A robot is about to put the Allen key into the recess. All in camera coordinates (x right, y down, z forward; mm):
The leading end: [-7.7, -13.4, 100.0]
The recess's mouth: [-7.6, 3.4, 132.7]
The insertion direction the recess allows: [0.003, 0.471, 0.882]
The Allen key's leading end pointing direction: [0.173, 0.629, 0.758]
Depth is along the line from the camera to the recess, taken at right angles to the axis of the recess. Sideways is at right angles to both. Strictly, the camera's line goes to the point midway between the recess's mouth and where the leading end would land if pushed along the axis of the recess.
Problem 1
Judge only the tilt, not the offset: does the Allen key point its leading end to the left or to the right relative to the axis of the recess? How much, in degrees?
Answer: right, 8°
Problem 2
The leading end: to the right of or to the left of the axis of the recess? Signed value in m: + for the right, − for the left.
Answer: 0.000
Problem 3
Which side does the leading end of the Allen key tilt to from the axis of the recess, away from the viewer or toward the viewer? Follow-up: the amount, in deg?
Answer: toward, 13°
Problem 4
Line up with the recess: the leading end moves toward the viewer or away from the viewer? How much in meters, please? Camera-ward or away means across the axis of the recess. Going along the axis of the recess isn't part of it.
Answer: away, 0.001 m
